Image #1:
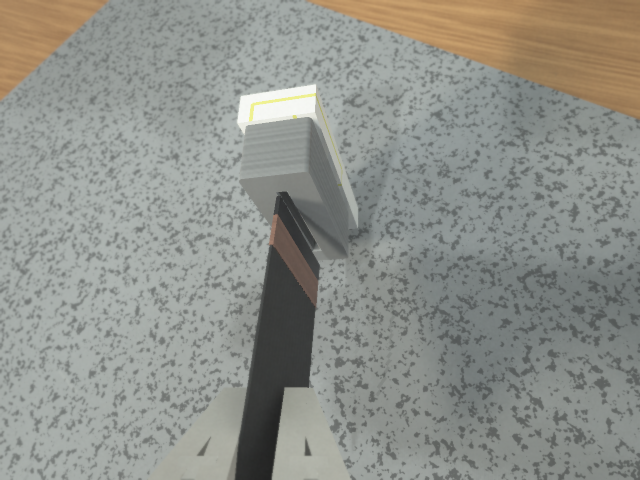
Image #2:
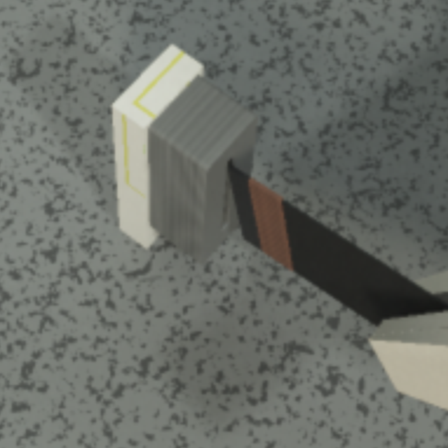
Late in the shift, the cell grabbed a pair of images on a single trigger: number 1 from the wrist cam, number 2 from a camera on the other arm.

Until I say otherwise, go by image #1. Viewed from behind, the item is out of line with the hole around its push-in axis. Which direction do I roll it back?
Clockwise

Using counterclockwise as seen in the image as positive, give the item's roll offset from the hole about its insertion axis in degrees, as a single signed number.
3

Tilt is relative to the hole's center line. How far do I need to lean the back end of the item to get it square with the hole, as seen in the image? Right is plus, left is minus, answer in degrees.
3°

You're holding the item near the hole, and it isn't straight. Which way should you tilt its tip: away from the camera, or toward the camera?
toward

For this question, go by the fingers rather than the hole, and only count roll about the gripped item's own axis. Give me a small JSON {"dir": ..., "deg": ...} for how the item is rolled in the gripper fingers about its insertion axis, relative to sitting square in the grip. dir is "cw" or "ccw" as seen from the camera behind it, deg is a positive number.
{"dir": "ccw", "deg": 17}
